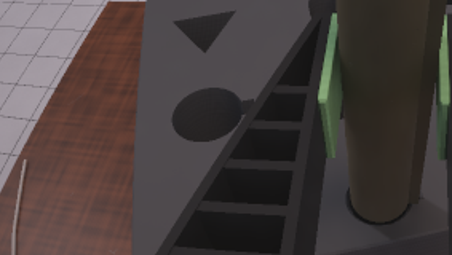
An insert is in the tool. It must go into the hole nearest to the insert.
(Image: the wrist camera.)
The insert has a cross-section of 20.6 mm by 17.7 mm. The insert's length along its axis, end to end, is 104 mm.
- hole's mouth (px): (379, 198)
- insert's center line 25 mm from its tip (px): (380, 159)
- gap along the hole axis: 2.5 mm
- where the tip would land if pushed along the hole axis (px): (380, 201)
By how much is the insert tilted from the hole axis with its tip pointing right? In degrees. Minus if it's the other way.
-2
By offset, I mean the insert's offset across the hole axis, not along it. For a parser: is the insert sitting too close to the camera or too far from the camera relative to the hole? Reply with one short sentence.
It is too close to the camera.
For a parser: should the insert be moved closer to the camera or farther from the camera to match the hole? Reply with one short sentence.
It should be moved farther from the camera.
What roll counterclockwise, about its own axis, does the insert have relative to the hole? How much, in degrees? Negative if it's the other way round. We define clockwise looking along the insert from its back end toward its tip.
-16
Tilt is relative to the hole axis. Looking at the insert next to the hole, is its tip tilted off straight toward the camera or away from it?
Its tip is tilted off away from the camera.
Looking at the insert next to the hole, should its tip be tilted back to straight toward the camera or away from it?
Its tip should be tilted back toward the camera.
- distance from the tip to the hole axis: 1.4 mm
